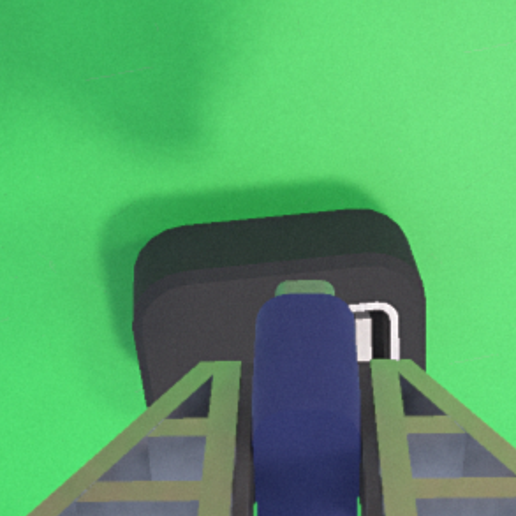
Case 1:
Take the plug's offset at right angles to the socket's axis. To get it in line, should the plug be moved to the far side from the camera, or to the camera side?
To the far side from the camera, 21.2 mm.
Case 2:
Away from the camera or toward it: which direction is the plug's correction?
Away from the camera.
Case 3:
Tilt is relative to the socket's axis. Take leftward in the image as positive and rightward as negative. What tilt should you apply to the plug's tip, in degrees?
5°
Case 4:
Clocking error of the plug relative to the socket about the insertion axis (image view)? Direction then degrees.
CW 3 deg
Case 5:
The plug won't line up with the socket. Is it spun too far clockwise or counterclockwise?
It's spun 3° too far clockwise.
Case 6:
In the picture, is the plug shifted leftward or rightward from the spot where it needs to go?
It's shifted leftward.
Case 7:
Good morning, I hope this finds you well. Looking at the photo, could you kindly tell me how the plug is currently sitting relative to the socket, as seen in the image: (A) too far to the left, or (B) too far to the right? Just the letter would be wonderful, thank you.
A
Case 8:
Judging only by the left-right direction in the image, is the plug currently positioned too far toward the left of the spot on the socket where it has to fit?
Yes
